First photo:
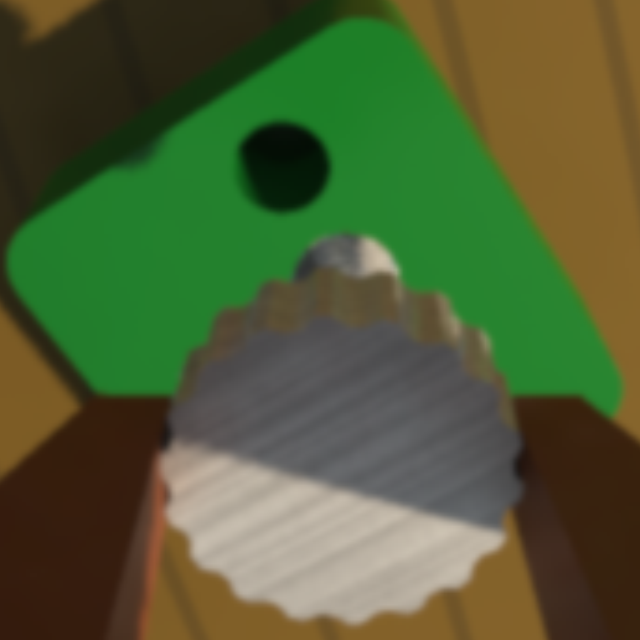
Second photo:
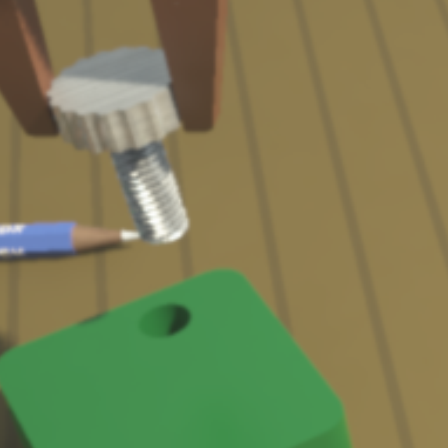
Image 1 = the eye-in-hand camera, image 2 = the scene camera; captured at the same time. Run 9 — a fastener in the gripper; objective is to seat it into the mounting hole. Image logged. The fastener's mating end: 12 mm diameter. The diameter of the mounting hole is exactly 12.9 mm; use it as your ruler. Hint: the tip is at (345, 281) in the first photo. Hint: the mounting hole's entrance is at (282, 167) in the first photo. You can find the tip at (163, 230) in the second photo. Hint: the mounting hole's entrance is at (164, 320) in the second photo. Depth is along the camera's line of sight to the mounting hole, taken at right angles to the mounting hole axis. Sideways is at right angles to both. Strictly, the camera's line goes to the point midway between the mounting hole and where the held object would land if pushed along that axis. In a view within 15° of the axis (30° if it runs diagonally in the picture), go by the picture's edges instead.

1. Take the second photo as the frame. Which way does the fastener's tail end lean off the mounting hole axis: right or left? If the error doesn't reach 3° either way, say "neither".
neither

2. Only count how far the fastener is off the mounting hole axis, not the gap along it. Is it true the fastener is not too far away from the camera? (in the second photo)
Yes
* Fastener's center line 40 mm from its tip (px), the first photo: (340, 474)
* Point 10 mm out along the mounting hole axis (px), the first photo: (280, 193)
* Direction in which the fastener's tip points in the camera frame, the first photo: [0.04, -0.25, 0.97]
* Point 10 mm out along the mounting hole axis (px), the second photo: (155, 289)
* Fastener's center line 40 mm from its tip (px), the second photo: (114, 83)
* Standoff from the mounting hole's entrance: 30.2 mm
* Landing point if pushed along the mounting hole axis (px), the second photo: (192, 327)
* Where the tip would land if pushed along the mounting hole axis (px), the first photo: (337, 188)

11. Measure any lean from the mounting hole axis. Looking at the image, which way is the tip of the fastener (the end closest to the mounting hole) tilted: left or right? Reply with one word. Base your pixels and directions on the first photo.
right

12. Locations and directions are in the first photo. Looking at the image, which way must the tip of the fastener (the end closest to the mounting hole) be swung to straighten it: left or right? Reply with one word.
left

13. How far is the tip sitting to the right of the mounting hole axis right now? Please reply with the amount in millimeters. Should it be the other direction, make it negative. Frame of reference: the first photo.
7.3

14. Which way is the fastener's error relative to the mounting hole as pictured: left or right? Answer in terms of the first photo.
Right
